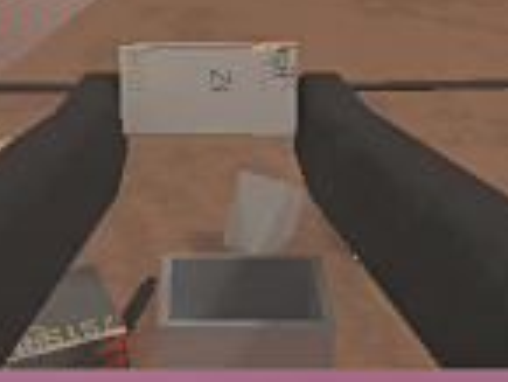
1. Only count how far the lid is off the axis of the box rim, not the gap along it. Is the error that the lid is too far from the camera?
Yes
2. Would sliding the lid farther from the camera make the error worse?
Yes
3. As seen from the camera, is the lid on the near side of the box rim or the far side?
far
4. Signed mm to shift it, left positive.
-6.2 mm
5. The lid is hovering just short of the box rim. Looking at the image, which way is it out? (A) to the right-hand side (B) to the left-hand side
B
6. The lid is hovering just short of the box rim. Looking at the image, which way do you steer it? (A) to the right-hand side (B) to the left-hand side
A
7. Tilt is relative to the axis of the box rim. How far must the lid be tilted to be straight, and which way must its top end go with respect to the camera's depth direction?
21 degrees, top end toward the camera
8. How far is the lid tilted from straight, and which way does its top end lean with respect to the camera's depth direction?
21 degrees, top end away from the camera
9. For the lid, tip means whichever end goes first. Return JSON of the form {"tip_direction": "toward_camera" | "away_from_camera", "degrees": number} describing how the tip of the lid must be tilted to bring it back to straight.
{"tip_direction": "away_from_camera", "degrees": 21}
